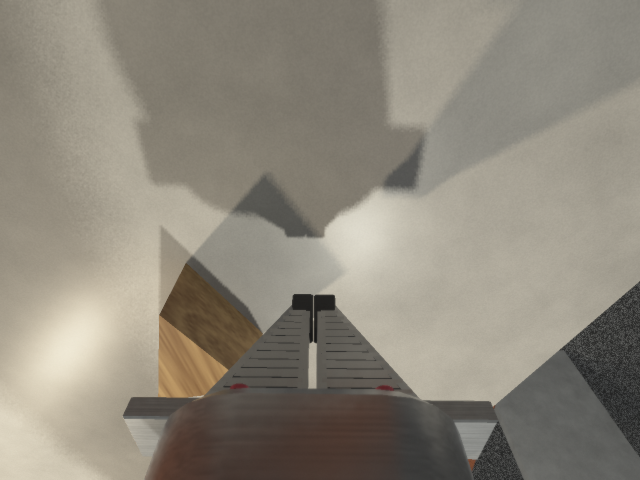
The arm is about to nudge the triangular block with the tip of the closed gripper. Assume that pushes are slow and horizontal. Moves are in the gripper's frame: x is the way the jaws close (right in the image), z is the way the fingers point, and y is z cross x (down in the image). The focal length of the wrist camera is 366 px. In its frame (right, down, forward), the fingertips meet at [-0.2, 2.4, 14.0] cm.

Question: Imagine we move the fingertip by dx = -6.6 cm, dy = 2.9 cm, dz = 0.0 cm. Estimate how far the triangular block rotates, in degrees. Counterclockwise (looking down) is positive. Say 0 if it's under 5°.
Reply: 57

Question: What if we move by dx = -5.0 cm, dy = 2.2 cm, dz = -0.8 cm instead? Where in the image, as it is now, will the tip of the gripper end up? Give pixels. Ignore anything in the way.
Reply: [187, 354]

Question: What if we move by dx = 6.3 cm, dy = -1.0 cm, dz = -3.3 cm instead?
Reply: [524, 357]

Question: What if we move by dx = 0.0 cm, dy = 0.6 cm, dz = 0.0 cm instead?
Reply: [313, 313]

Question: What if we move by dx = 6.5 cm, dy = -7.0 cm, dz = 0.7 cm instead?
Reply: [537, 113]

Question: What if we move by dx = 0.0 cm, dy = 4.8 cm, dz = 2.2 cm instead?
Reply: [313, 341]
